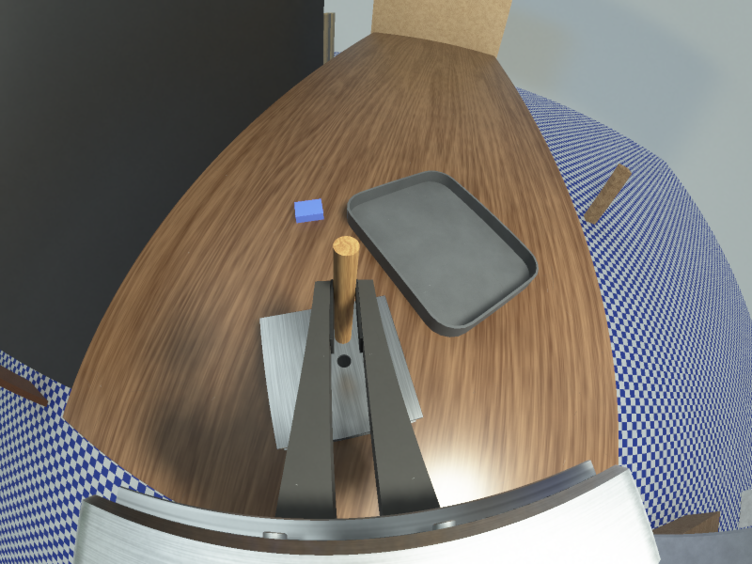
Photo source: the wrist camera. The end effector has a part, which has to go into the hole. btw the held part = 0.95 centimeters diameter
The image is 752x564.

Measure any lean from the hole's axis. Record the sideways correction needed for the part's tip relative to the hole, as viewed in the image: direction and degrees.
Right, 2°

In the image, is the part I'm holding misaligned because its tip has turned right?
No

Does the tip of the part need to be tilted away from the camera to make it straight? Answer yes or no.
yes
